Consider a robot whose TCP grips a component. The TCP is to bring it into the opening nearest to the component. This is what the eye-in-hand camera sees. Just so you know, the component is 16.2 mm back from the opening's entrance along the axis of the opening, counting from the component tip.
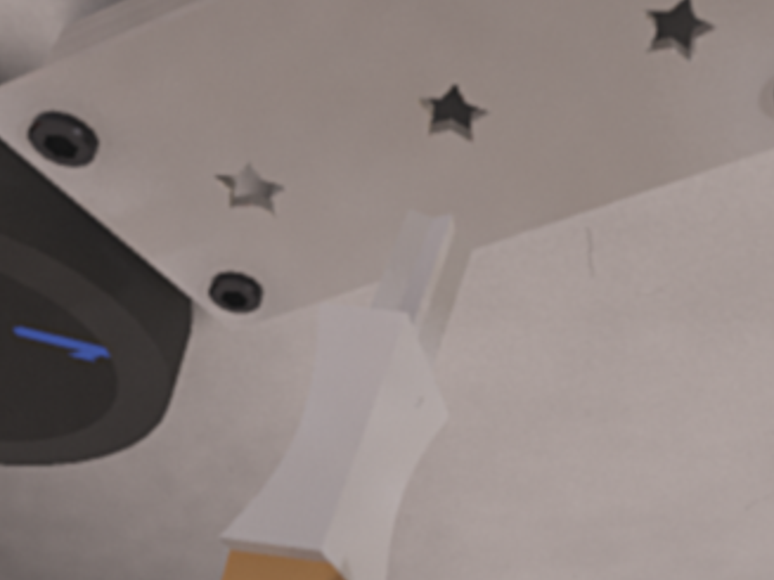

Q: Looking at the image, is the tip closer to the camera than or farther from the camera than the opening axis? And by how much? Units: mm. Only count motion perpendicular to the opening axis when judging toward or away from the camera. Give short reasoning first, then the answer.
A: Tip at (437,231), opening at (452,115)
Gap along the axis ≈ 16.2 mm
Pushed straight in, it lands at (450,114)
Its miss has a component of 0.4 px closer to the camera
Scale that way ≈ 8.61 px/mm
Offset = 0.4 / 8.61 = 0.0 mm
So: 0.0 mm
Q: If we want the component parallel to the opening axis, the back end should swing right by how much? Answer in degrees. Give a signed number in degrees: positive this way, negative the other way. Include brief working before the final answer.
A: Tip at (437,231)
30 mm back along its center line: (320,553)
If it were straight, that would be at (403,540)
The difference has a component of 83.8 px left
At about 15.4 px/mm, that's 83.8 / 15.4 = 5.4 mm
Its back end leans asin(5.4 / 30) = 10° that way, so its tip points right
So: 10
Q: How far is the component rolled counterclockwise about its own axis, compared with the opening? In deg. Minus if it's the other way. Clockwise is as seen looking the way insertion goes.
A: -20
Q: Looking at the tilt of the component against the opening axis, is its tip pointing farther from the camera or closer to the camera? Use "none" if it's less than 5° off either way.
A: Closer
